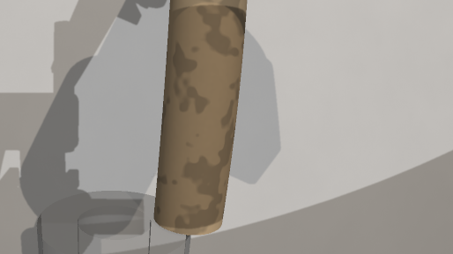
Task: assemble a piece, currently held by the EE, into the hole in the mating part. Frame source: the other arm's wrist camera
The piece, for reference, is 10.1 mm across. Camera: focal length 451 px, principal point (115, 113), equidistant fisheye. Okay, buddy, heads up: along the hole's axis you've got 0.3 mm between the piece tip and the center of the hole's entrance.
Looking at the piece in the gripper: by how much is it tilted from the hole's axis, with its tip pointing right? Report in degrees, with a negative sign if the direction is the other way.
-2
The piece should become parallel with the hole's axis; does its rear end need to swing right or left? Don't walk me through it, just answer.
Left
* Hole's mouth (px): (114, 221)
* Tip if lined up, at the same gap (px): (114, 219)
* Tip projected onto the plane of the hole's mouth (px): (187, 220)
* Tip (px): (188, 218)
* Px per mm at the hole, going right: 6.9
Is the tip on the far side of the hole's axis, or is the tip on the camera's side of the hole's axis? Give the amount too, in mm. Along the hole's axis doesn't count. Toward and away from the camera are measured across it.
Far side, 1.5 mm
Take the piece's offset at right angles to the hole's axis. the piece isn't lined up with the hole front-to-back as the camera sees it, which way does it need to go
forward, toward the camera
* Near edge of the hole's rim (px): (110, 239)
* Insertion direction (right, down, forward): [-0.02, 0.97, 0.24]
